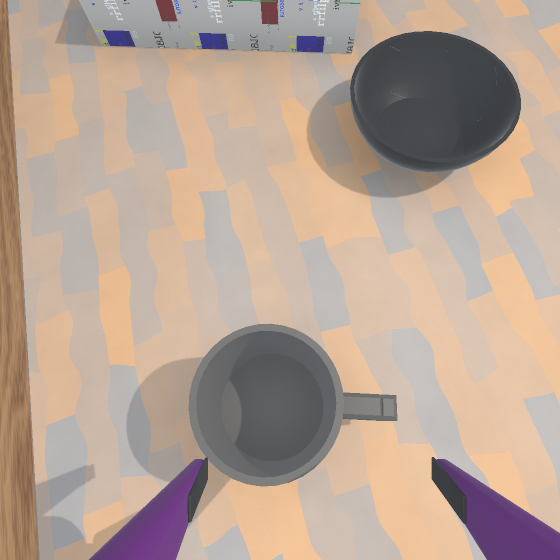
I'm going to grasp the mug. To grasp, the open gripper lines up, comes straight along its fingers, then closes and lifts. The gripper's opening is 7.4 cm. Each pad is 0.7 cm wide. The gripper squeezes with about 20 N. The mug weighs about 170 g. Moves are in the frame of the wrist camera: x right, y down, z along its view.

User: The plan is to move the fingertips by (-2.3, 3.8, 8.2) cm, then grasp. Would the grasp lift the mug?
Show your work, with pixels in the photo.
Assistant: Open fingertips: (192, 465) and (329, 465)
Their height above the table: 3.0 cm
Way in: clear.
The fingers overlap it by 2.0 cm from their tips.
They only catch its edge, so the first finger pushes it aside.
Answer: No

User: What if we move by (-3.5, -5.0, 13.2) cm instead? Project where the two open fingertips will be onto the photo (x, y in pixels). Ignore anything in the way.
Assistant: (191, 298) and (302, 297)

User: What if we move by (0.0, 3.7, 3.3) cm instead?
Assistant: (222, 520) and (400, 520)

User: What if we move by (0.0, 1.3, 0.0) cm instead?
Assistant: (208, 507) and (431, 507)

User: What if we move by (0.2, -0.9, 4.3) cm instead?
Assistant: (230, 401) and (397, 400)

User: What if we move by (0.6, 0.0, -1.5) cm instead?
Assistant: (218, 492) and (471, 492)

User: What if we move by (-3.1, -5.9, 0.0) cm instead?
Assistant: (116, 292) and (338, 290)
